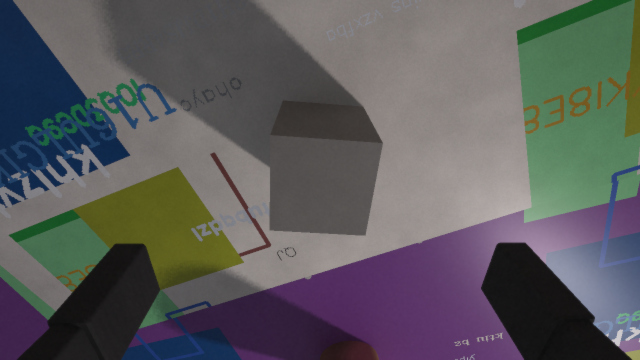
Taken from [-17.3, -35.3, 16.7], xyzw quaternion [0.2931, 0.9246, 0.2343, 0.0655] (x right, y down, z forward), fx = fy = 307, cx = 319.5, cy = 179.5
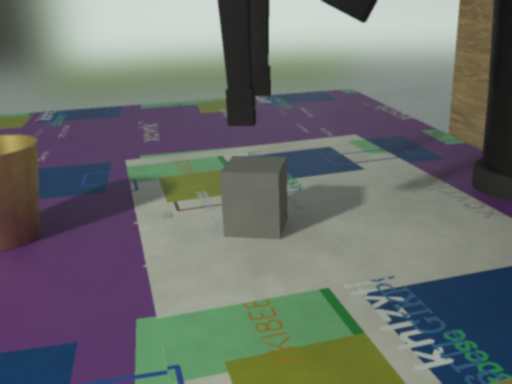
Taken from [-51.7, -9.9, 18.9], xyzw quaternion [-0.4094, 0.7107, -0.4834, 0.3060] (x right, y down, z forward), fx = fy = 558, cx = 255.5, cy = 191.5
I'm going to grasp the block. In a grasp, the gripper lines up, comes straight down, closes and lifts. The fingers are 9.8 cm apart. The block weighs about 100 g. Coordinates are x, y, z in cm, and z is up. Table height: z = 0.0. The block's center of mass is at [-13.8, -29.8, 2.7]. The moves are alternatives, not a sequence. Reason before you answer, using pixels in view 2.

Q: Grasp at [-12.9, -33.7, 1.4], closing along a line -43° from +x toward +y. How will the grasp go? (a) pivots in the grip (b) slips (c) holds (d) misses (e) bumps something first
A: Open fingertips: [279, 219] and [300, 179]
Their height above the table: 1.4 cm
Way in: a finger hits the block at [266, 171].
Answer: e

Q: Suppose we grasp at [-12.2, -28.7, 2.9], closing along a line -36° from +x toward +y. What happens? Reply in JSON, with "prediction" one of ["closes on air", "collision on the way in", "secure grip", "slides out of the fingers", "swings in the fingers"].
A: Open fingertips: [224, 213] and [244, 172]
Their height above the table: 2.9 cm
Way in: clear.
The fingers overlap it by 2.6 cm from their tips.
Width at the pads: 4.4 cm
Once gripped, the pads press on it head-on.
Weight: about 100 g
Center of mass: [255, 196], 2.0 cm horizontally from the middle of where it's gripped
The pads can hold that.
Answer: {"prediction": "secure grip"}

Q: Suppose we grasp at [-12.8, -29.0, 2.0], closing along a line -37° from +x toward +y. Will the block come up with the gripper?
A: Open fingertips: [230, 227] and [251, 183]
Their height above the table: 2.0 cm
Way in: clear.
The fingers overlap it by 3.5 cm from their tips.
Width at the pads: 4.4 cm
Once gripped, the pads press on it head-on.
Weight: about 100 g
Center of mass: [255, 196], 1.2 cm horizontally from the middle of where it's gripped
The pads can hold that.
Answer: Yes.

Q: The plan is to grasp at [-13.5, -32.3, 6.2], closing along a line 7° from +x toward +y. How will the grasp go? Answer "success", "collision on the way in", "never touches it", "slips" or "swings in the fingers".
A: Open fingertips: [245, 138] and [319, 162]
Their height above the table: 6.2 cm
Way in: clear.
Between the pads: nothing. They close 0.7 cm short of it.
Answer: never touches it

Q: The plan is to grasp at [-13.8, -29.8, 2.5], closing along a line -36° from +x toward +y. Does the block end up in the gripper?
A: Open fingertips: [247, 222] and [262, 179]
Their height above the table: 2.5 cm
Way in: clear.
The fingers overlap it by 3.0 cm from their tips.
Width at the pads: 4.4 cm
Once gripped, the pads press on it head-on.
Weight: about 100 g
Center of mass: [255, 196], 0.2 cm horizontally from the middle of where it's gripped
The pads can hold that.
Answer: Yes

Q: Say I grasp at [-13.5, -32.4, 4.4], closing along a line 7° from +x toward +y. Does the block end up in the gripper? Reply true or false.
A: Open fingertips: [247, 157] and [320, 184]
Their height above the table: 4.4 cm
Way in: clear.
The fingers overlap it by 1.1 cm from their tips.
They meet a corner or a slope.
That's too steep for friction to hold.
Answer: false
